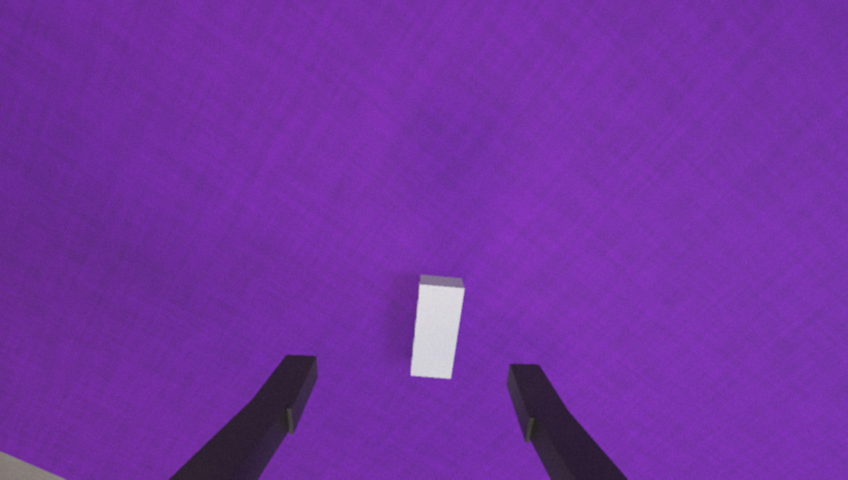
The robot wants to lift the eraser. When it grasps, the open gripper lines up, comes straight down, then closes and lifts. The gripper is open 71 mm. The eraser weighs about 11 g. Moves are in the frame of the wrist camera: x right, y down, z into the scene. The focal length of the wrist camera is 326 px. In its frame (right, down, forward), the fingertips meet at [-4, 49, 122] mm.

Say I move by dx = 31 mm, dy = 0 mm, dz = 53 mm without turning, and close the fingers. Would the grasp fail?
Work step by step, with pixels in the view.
Open fingertips: [407, 328] and [539, 333]
Their height above the table: 6 mm
Way in: clear.
The fingers overlap it by 6 mm from their tips.
Width at the pads: 21 mm
Once gripped, the pads press on it head-on.
Weight: about 11 g
Center of mass: [435, 327], 1 mm horizontally from the middle of where it's gripped
The pads can hold that.
Answer: No

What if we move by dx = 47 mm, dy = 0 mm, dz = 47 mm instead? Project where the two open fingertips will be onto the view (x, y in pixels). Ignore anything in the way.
[437, 331] and [574, 337]

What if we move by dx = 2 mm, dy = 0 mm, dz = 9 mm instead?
[330, 357] and [507, 364]

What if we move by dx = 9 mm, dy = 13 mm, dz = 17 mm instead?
[351, 381] and [517, 387]

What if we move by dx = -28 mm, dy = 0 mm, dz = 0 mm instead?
[240, 366] and [431, 374]

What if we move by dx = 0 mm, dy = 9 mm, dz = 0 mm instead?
[317, 390] and [507, 398]

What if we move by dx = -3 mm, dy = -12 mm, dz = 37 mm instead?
[336, 312] and [482, 318]

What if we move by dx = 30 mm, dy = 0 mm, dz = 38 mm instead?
[403, 336] and [547, 342]
